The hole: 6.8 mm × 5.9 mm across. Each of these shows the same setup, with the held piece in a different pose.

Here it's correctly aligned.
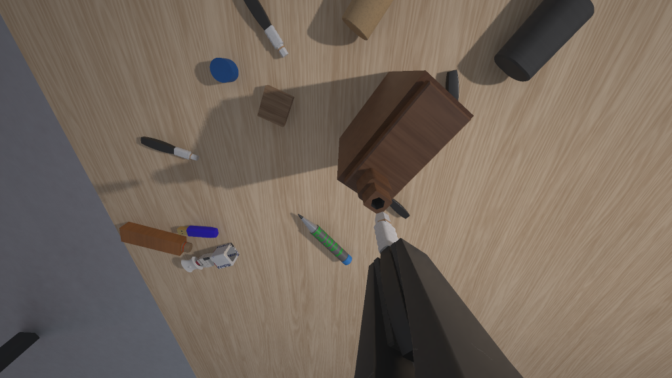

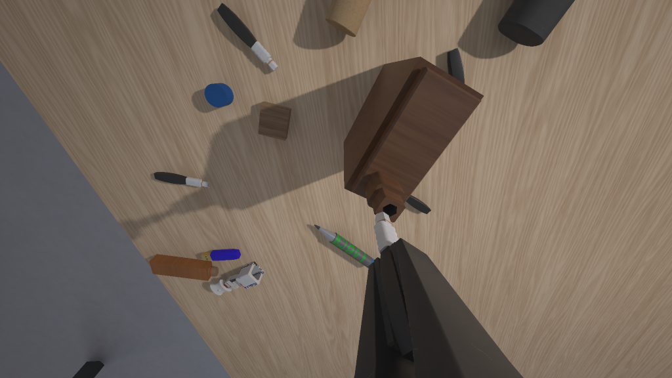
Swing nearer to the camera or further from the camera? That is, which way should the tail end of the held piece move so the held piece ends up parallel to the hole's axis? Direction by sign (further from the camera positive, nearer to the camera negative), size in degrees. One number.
0.0
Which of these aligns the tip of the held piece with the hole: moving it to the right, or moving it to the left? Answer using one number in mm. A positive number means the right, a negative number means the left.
+4
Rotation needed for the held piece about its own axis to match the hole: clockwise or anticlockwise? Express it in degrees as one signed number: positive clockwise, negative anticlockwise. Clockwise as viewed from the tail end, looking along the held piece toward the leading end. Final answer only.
-9.8

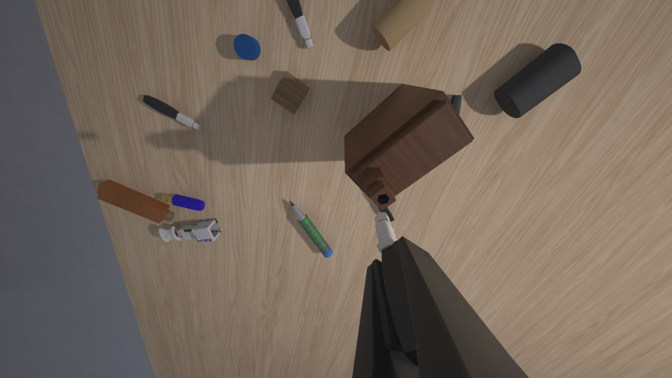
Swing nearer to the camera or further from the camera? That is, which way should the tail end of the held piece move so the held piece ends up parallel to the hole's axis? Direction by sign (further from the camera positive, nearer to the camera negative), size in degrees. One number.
0.0
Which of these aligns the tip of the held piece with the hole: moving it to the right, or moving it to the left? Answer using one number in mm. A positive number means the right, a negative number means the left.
+3
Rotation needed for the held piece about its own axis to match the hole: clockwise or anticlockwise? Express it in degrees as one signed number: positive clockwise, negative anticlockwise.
-8.9

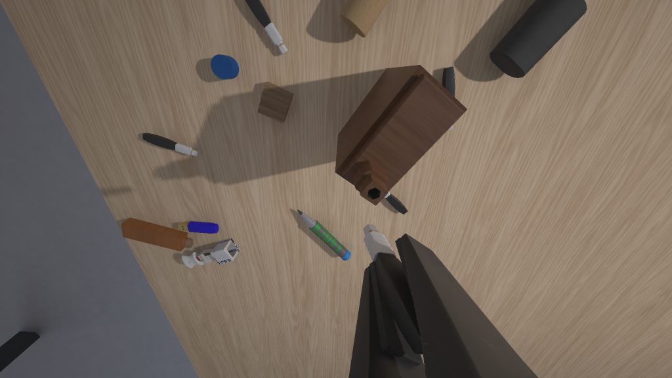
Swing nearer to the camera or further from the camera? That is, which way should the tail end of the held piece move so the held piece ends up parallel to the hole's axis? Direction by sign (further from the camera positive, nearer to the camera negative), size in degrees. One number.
+7.7
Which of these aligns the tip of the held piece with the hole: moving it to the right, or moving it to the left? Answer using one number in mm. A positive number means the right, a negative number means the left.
+5
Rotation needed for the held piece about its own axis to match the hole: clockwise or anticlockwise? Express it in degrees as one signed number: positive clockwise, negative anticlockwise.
+21.3

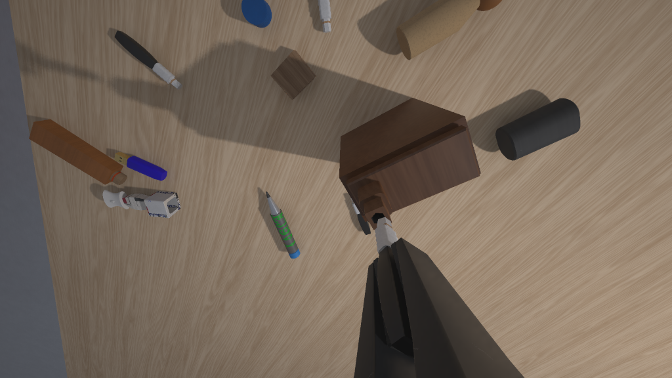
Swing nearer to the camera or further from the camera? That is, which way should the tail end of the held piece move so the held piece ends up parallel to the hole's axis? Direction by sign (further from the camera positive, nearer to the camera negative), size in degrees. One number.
+7.1
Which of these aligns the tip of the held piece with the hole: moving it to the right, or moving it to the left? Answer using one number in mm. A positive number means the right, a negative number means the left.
-2
